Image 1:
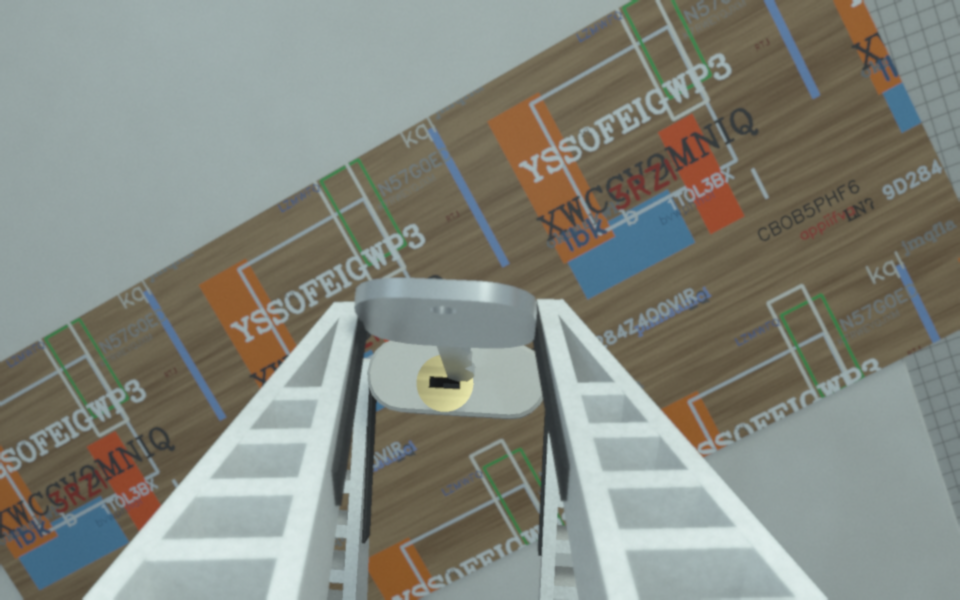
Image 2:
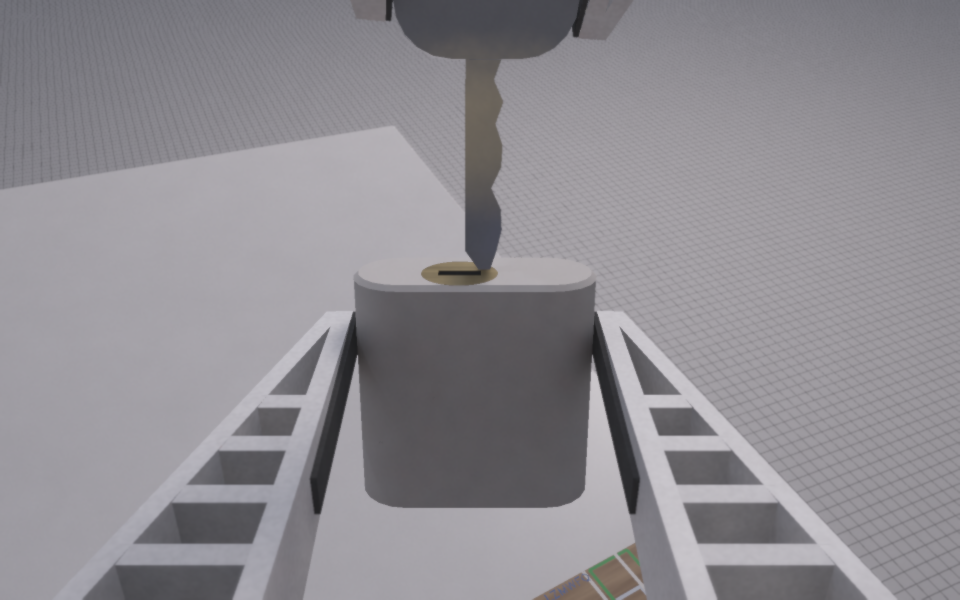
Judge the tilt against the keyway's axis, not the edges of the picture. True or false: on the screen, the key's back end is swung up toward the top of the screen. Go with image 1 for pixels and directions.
True
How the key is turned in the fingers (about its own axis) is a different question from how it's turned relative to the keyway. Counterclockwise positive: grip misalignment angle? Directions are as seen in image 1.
-4.9°
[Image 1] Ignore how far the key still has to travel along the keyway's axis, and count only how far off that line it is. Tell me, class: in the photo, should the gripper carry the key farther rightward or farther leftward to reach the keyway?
It should carry it farther leftward.
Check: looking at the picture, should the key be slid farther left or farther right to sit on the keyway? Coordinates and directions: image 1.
Farther left
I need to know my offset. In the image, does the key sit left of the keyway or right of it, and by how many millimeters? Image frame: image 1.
Right of it, 4.0 mm
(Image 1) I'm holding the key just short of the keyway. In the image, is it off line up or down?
up
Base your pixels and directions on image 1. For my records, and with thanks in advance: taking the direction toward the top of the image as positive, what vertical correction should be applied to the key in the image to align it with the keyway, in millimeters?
-1.2 mm
